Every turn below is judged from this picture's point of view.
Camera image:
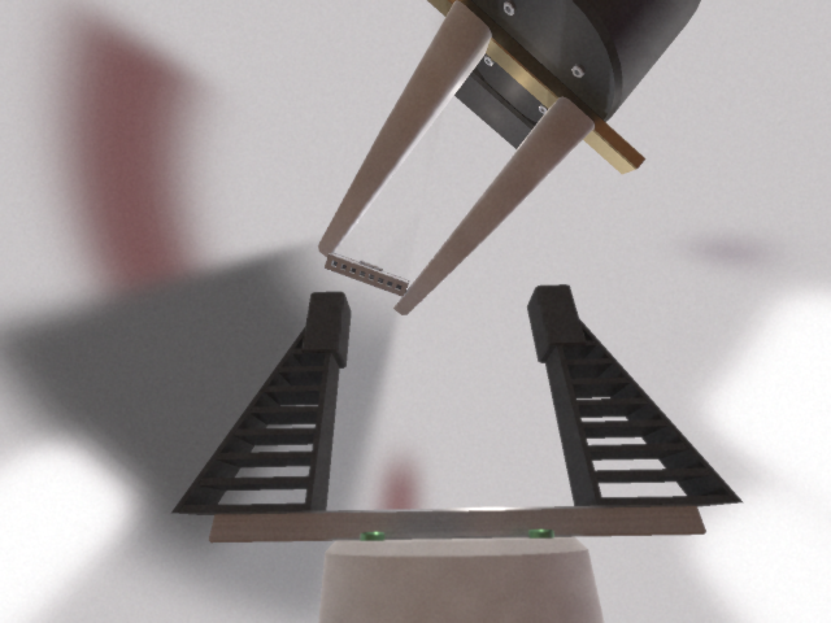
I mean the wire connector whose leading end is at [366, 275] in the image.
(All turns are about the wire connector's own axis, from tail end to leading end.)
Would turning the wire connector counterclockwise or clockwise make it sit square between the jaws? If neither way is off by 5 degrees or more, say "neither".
Clockwise
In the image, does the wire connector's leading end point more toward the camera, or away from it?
Toward
